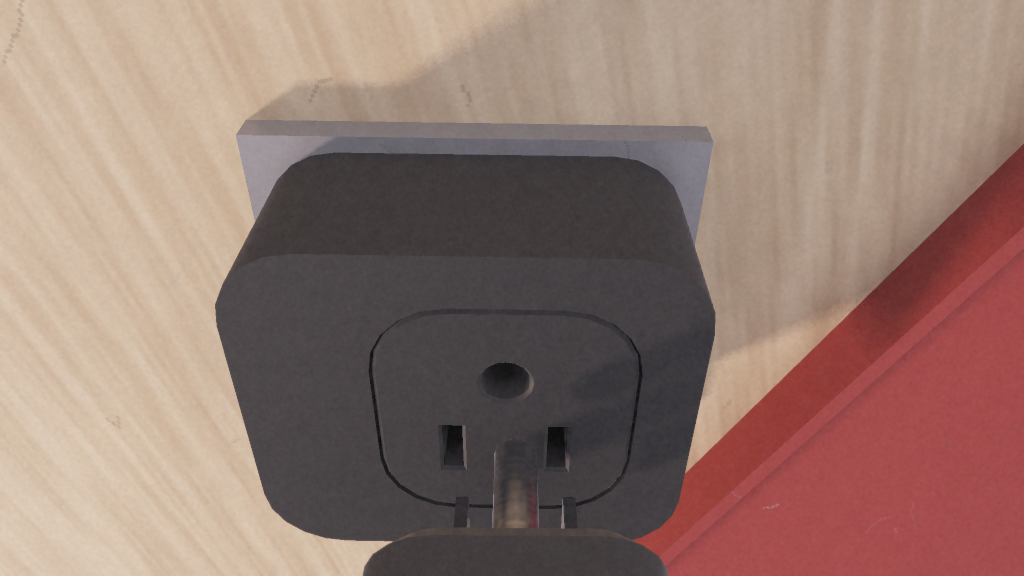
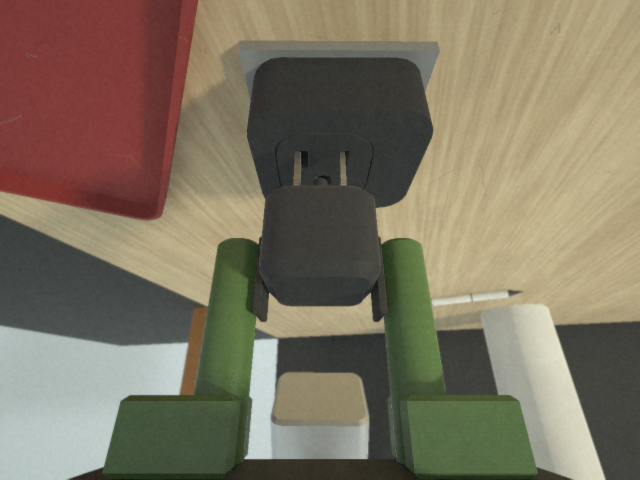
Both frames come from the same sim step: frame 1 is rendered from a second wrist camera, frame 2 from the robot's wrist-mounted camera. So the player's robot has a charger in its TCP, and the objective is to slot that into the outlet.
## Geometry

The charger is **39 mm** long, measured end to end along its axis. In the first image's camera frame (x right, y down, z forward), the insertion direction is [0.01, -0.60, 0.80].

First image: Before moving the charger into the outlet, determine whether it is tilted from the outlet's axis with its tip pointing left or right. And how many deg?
0°

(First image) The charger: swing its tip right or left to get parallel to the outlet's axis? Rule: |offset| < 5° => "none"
none

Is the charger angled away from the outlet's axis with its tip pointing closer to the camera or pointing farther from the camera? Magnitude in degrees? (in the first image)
0°

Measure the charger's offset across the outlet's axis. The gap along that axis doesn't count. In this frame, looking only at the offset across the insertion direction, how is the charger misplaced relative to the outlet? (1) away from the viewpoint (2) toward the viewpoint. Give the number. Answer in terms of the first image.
1

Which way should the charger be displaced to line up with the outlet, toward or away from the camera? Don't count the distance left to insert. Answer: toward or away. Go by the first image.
toward

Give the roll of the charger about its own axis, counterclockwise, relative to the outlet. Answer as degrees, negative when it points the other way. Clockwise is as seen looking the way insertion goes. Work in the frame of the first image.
1

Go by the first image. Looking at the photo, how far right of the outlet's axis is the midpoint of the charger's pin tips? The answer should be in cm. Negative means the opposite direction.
0.14

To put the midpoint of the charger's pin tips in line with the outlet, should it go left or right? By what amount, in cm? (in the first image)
Left, 0.14 cm
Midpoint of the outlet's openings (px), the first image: (505, 419)
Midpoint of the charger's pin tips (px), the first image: (515, 484)
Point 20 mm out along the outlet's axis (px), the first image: (500, 571)
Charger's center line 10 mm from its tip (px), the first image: (515, 558)
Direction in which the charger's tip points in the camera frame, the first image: [0.01, -0.60, 0.80]
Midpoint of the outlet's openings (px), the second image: (323, 170)
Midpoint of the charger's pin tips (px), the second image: (320, 169)
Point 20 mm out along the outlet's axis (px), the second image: (324, 223)
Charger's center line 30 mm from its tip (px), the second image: (320, 259)
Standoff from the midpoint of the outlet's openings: 0.45 cm
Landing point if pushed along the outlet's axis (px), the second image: (319, 158)
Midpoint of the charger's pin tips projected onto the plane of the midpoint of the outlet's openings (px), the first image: (516, 454)
